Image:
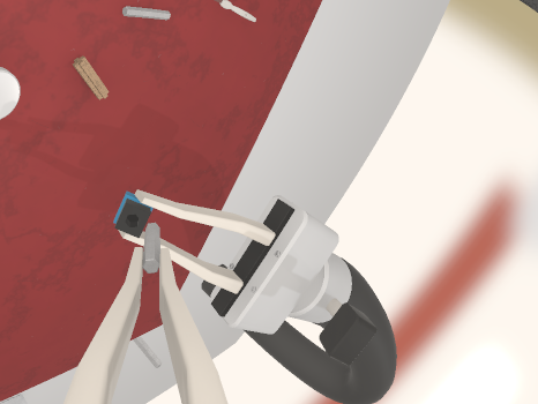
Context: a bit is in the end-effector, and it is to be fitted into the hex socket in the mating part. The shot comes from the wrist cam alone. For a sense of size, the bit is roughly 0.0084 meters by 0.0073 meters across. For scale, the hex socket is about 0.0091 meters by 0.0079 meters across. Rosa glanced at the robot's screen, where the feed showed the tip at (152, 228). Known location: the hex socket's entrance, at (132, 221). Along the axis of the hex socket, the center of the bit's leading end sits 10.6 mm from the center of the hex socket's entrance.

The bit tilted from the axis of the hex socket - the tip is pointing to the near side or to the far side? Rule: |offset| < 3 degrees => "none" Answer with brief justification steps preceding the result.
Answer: If it were straight, the bit would be seen about 19° from end-on
It's seen about 23° from end-on
Its tail end leans 23 - 19 = 4° to the far side, so its tip points to the near side
So: near side

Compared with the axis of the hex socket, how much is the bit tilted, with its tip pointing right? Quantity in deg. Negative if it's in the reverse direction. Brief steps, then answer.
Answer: Tip at (152, 228)
30 mm back along its center line: (151, 252)
If it were straight, that would be at (153, 249)
The difference has a component of 1.6 px left
At about 2.07 px/mm, that's 1.6 / 2.07 = 0.8 mm
Its tail end leans asin(0.8 / 30) = 2° that way, so its tip points right
So: 2

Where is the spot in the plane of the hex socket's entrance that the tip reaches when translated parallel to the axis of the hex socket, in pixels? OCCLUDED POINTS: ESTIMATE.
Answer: (152, 222)
